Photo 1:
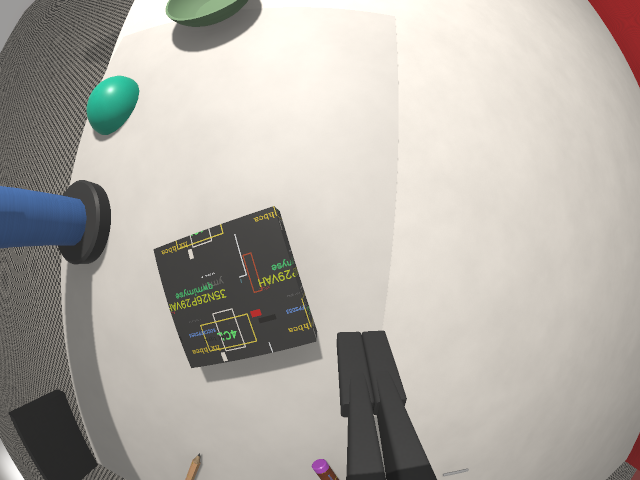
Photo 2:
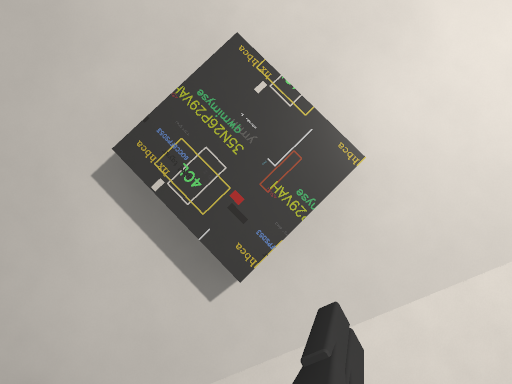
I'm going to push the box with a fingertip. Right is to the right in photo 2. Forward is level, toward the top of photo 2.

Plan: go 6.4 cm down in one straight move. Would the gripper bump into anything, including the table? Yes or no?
No
